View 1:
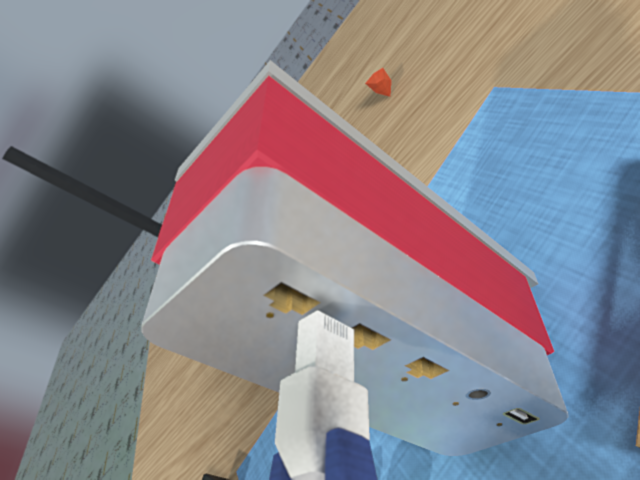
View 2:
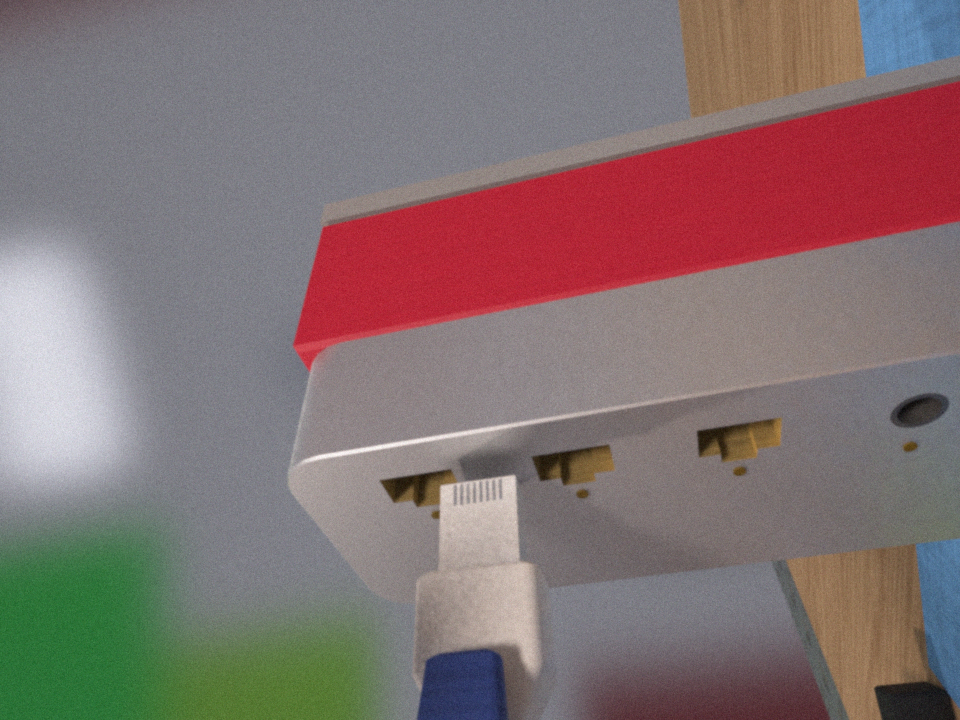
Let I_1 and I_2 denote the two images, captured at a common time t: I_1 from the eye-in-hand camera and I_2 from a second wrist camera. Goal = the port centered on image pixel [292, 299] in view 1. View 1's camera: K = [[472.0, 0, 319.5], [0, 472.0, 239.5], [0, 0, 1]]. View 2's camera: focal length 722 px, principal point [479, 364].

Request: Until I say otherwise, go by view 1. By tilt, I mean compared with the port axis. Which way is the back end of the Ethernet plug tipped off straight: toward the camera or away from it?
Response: The back end is tipped away from the camera.
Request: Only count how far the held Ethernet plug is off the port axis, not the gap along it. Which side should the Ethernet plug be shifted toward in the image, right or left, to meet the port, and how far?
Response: Left, 8 mm
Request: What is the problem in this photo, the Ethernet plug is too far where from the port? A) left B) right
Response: B
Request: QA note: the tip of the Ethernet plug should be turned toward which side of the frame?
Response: Left
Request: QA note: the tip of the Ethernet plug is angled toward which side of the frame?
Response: Right
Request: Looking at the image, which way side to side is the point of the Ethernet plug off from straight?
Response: Right
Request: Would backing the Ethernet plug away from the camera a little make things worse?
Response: Yes
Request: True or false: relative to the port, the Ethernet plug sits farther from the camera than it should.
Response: True
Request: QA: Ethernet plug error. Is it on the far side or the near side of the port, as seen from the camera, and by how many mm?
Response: Far side, 6 mm
